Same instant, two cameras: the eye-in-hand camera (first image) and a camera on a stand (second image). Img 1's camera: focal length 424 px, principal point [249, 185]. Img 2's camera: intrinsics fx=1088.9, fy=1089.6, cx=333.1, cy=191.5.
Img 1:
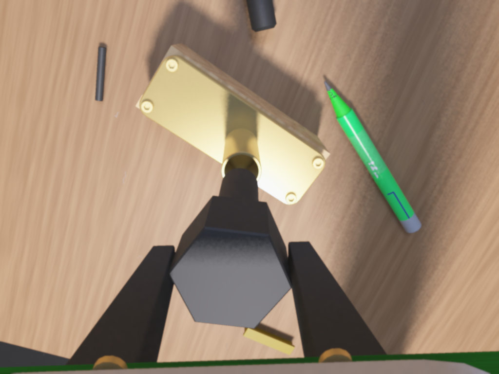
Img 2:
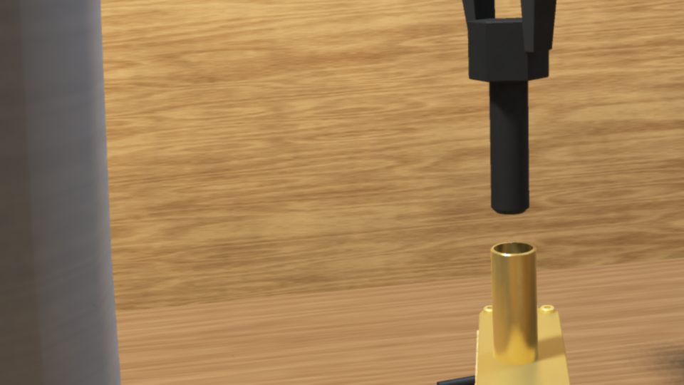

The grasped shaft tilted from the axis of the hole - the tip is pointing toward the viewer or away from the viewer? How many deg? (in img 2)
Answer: toward, 3 deg
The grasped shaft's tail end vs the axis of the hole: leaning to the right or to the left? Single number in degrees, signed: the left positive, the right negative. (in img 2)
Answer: -1
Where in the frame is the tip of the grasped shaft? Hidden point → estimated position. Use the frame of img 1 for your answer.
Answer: [239, 184]
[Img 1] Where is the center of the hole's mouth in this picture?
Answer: [241, 171]
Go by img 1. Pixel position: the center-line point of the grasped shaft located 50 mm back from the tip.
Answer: [235, 232]
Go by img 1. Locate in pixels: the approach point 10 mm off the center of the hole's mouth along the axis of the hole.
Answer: [241, 178]
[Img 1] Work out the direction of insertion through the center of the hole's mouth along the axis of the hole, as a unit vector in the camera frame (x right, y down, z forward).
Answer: [-0.02, -0.35, 0.94]
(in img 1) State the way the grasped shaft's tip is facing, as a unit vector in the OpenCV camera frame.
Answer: [0.01, -0.31, 0.95]
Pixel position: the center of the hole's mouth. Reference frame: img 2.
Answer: [513, 248]
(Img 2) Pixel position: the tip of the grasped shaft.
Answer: [510, 211]
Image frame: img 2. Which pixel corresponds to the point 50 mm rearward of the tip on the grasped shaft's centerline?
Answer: [508, 92]
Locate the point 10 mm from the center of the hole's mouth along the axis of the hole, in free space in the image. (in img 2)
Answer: [512, 225]
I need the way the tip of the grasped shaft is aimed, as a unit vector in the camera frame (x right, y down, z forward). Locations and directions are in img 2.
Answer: [0.04, 0.98, 0.20]
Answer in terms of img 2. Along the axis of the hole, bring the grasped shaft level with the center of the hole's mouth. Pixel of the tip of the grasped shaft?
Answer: [511, 248]
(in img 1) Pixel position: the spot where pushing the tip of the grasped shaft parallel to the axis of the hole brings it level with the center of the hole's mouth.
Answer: [239, 172]
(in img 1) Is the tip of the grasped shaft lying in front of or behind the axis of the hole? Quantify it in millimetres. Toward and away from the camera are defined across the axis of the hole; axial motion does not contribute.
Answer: behind, 1 mm
